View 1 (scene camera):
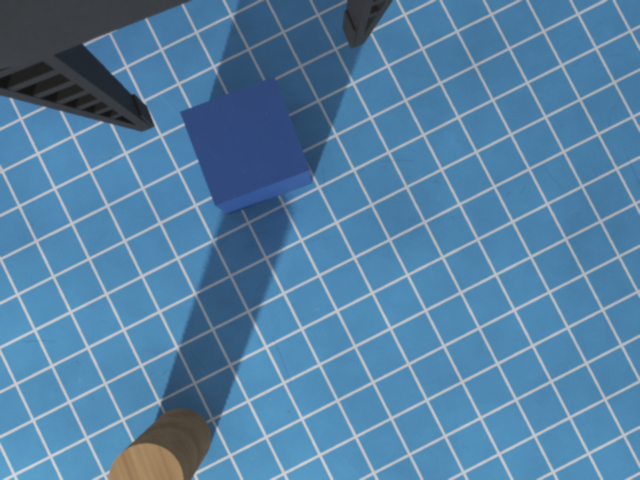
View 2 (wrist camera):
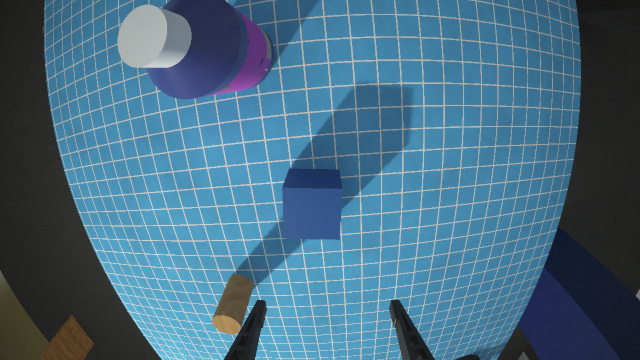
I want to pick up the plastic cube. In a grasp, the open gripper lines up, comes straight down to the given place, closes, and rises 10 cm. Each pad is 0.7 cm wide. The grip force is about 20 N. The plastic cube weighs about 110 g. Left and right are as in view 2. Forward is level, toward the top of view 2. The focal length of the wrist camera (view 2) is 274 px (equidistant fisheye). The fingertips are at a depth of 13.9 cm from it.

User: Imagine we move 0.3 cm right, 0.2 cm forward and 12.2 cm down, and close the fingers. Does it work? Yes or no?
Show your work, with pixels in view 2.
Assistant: Open fingertips: (292, 206) and (366, 206)
Their height above the table: 2.7 cm
Way in: a finger hits the plastic cube at (289, 221).
Answer: No

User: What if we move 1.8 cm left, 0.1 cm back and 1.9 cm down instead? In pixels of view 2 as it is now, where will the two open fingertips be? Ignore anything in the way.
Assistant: (244, 282) and (355, 285)

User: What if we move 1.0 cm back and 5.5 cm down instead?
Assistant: (280, 260) and (373, 260)

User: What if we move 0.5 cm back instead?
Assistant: (267, 310) and (388, 309)
